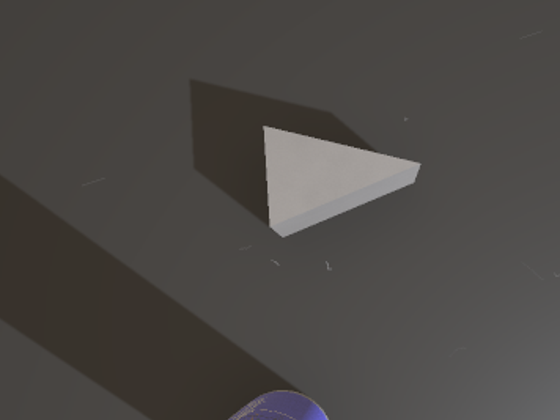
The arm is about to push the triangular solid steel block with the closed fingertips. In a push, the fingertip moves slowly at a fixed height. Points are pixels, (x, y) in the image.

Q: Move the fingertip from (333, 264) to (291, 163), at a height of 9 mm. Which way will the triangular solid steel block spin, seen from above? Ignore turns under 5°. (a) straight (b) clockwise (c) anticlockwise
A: b
